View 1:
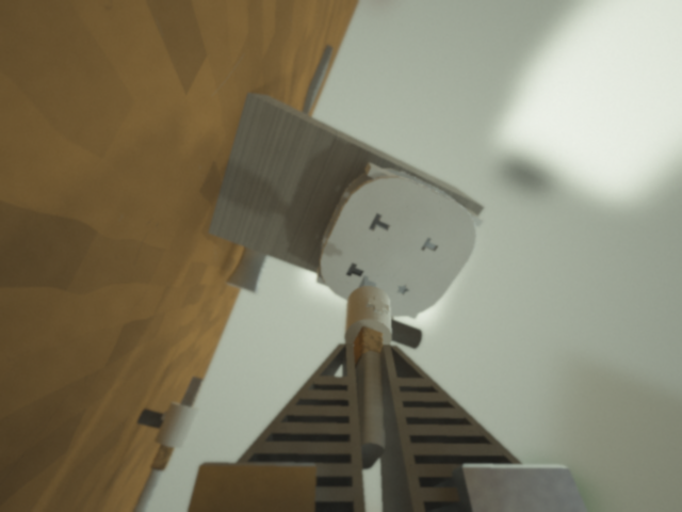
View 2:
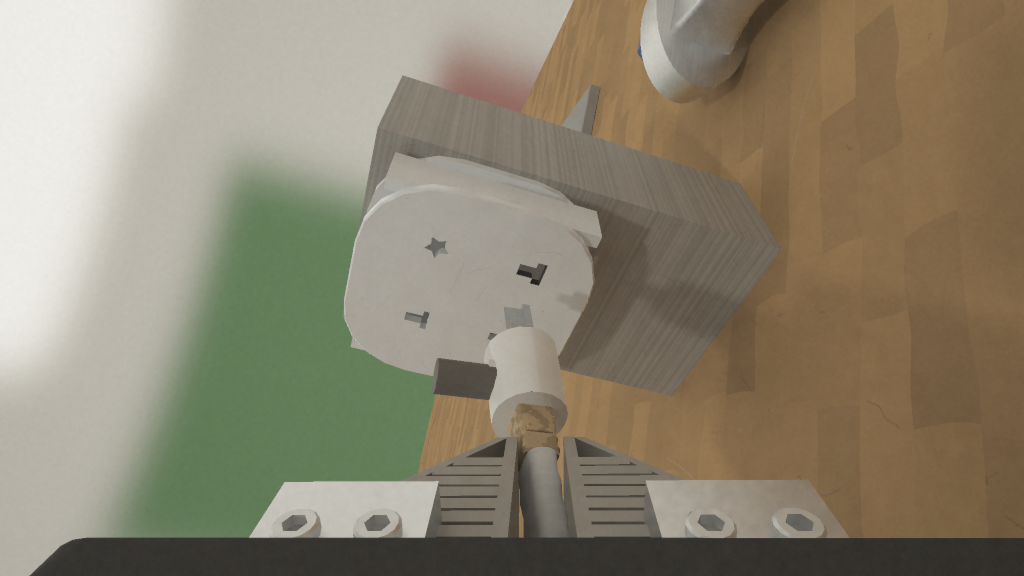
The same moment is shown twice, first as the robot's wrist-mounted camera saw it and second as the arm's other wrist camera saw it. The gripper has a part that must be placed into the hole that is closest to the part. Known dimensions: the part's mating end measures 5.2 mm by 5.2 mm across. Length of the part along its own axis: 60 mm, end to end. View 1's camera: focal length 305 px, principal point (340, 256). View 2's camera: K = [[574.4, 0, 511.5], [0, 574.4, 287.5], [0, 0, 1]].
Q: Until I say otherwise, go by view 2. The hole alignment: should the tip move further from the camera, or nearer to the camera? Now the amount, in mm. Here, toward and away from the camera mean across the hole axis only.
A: 2 mm nearer
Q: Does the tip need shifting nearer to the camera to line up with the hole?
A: Yes
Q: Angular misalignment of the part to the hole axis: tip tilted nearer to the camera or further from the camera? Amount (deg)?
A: 1° further
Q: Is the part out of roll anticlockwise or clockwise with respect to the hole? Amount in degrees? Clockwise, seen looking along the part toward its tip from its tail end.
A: 3° anticlockwise
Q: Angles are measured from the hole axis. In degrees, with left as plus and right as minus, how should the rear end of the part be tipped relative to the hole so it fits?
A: +6°
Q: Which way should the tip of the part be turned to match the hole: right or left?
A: Right
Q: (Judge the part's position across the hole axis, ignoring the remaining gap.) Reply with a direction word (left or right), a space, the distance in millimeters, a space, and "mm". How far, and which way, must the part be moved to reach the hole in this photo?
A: right 4 mm
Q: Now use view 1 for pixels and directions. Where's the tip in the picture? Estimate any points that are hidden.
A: (368, 282)
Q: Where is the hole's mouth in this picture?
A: (355, 271)
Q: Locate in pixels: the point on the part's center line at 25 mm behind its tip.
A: (367, 329)
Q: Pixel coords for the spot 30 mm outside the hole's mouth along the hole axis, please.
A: (361, 319)
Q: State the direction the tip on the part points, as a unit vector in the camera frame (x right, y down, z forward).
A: [0.08, -0.46, 0.89]
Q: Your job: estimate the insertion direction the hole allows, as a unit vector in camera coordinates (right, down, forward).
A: [-0.02, -0.45, 0.90]
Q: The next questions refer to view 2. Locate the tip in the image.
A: (514, 312)
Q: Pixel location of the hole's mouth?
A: (530, 272)
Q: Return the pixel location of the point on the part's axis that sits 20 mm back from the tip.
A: (524, 382)
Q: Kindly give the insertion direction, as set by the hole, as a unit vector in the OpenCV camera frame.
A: [0.01, -0.62, 0.79]
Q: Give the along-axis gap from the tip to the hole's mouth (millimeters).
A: 11
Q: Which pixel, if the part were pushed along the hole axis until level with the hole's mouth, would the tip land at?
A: (514, 279)
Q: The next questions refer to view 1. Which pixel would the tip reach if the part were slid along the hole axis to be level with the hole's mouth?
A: (365, 267)
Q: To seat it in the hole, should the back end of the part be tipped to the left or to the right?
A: right
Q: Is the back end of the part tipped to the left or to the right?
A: left
